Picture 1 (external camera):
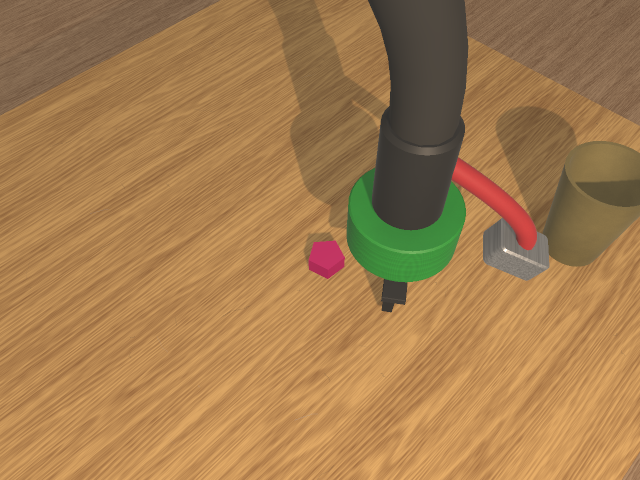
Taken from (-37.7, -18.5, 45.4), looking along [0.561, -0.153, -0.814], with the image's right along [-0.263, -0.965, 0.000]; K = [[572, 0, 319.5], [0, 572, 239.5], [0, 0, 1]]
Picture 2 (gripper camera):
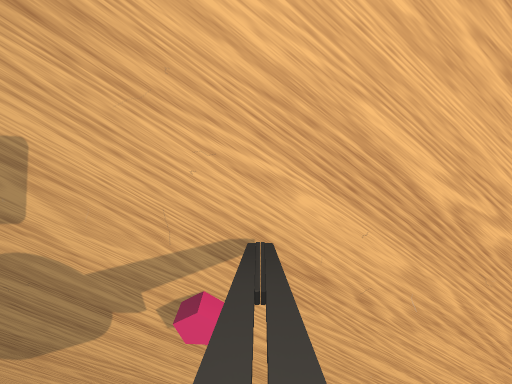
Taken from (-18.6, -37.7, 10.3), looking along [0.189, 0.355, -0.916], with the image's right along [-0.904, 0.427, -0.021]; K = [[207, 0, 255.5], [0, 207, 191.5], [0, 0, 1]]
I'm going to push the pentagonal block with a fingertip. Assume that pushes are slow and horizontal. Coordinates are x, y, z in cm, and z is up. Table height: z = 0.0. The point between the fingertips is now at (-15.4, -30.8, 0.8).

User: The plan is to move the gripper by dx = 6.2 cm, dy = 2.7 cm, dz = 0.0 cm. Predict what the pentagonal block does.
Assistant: It slides, and turns counterclockwise by about 30° (seen from above).

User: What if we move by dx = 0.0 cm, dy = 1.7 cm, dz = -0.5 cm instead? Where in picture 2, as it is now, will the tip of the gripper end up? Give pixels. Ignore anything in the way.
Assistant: (271, 262)
